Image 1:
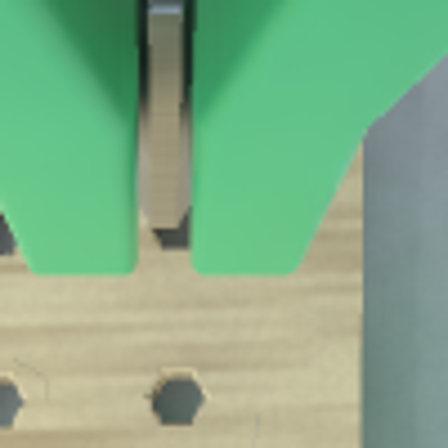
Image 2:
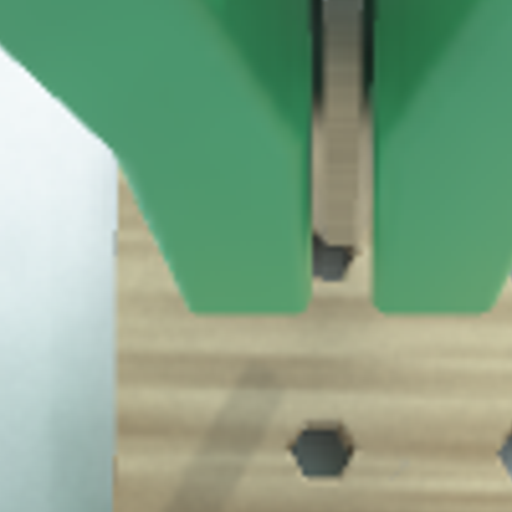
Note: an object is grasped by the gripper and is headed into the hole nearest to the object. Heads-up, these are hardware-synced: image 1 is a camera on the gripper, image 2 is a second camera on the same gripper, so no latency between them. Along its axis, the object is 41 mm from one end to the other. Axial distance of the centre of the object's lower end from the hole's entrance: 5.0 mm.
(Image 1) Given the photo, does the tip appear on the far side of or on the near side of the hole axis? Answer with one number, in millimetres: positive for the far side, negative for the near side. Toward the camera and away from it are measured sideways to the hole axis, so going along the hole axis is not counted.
-0.1
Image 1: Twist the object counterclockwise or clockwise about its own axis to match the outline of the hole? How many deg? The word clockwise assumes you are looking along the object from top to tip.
0 deg
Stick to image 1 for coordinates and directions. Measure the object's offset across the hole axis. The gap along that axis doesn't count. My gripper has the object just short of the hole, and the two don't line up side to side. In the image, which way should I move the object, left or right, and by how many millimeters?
Right, 0.7 mm
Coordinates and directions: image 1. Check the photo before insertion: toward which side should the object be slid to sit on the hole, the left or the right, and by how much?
The right, 0.7 mm
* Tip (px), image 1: (164, 206)
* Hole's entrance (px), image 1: (178, 222)
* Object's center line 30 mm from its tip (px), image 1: (165, 53)
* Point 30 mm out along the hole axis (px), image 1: (134, 80)
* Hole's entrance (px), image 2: (324, 250)
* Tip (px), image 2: (341, 222)
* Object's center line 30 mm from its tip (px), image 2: (342, 44)
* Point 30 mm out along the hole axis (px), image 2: (378, 84)
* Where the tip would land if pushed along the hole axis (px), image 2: (333, 246)
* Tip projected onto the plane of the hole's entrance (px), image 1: (170, 226)
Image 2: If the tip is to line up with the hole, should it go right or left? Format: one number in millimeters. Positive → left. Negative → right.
0.5
